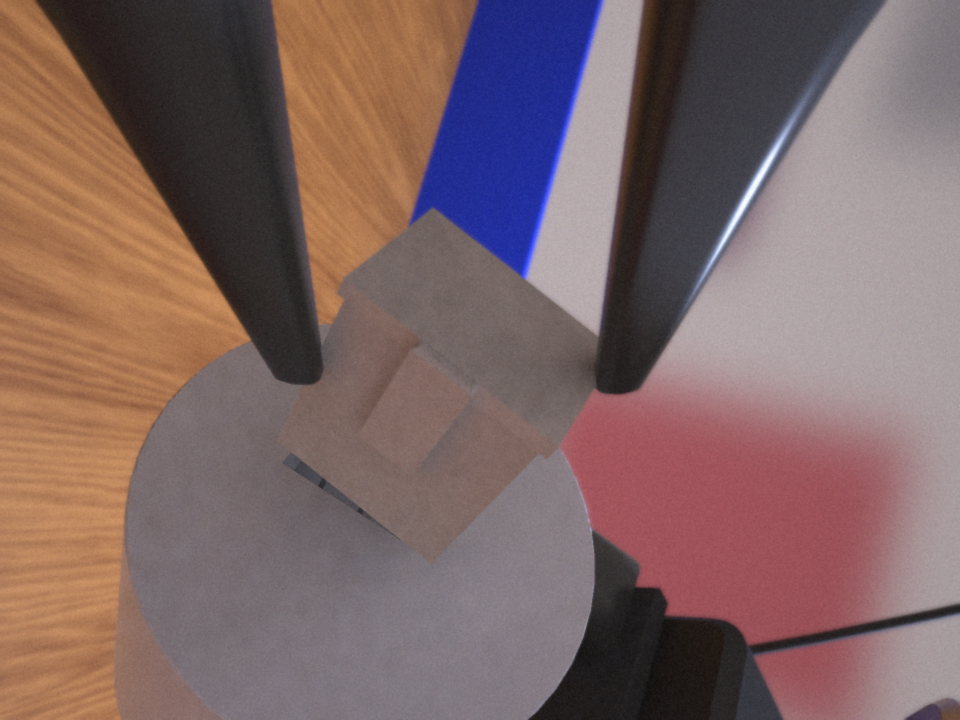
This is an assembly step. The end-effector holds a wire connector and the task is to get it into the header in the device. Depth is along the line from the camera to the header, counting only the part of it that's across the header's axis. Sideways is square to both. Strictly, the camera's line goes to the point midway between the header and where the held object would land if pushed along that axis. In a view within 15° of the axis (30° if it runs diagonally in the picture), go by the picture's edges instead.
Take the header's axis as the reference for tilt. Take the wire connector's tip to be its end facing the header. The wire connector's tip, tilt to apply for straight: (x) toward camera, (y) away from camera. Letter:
y
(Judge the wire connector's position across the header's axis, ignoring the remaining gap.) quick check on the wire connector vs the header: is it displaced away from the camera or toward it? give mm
toward the camera, 4.3 mm
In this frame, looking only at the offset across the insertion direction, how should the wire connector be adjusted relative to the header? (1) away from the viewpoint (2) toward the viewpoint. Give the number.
1
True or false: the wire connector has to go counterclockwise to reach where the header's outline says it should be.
True.
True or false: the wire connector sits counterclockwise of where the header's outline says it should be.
False.
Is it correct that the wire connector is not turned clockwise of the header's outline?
No
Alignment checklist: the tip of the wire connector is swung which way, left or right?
left
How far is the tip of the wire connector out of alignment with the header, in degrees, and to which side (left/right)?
3 degrees, left
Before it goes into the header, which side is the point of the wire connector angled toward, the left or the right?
It's angled toward the left.
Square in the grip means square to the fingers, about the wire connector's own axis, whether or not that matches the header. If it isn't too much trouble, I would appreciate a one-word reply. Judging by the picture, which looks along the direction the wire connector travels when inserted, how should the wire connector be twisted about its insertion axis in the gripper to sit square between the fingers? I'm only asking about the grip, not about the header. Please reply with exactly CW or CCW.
CCW
